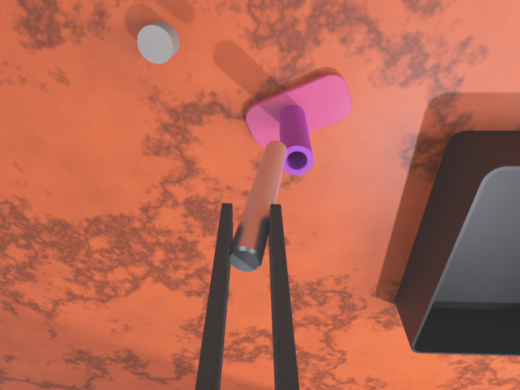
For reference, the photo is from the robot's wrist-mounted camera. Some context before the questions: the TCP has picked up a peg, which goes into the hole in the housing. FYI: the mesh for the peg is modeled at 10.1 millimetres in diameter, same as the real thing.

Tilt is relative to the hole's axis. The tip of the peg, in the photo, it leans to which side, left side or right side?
right
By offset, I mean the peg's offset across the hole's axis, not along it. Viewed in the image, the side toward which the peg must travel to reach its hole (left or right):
Right
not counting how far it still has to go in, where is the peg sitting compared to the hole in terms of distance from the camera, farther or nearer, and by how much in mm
nearer, 14 mm
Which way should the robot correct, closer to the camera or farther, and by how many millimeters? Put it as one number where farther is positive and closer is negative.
+14 mm
